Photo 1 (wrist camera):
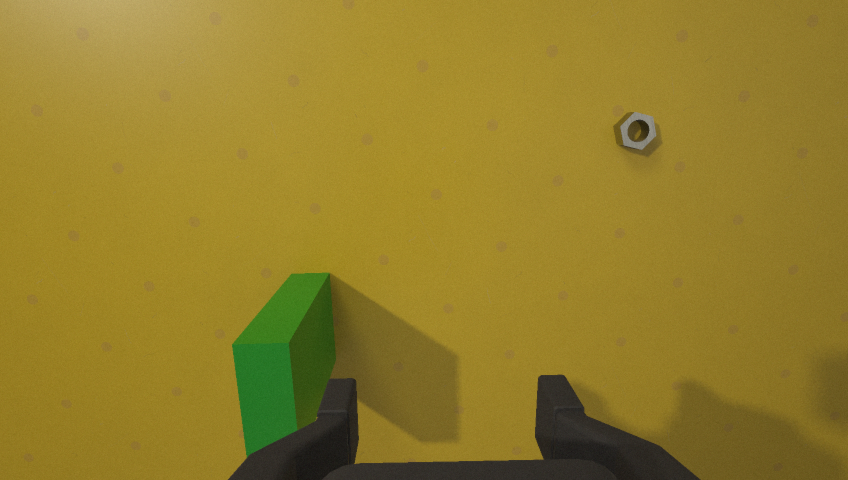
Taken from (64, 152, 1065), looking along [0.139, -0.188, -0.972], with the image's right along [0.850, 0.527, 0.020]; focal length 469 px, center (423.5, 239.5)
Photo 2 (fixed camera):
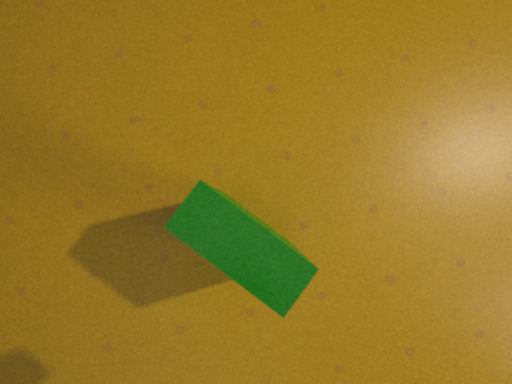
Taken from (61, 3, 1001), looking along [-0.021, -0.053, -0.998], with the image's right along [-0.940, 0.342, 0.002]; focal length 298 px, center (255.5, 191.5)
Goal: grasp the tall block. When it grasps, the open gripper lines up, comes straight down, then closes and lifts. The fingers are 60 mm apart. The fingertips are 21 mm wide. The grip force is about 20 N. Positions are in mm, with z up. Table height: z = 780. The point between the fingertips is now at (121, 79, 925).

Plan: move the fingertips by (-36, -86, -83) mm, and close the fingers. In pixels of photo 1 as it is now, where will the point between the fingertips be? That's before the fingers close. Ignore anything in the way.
(293, 409)

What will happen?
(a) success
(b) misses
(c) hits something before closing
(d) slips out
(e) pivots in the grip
a

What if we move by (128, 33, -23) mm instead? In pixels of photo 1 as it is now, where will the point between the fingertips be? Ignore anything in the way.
(750, 457)

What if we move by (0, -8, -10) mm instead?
(433, 409)

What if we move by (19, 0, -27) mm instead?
(481, 390)

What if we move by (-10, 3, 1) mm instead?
(425, 390)

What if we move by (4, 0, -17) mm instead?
(453, 387)

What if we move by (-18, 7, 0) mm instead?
(413, 367)
